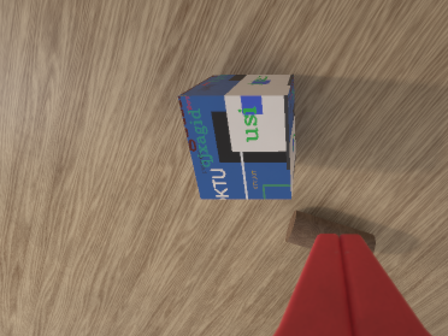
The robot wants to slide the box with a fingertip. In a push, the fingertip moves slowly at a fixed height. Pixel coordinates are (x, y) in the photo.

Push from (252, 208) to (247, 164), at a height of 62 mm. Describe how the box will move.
It slides along with almost no turn.
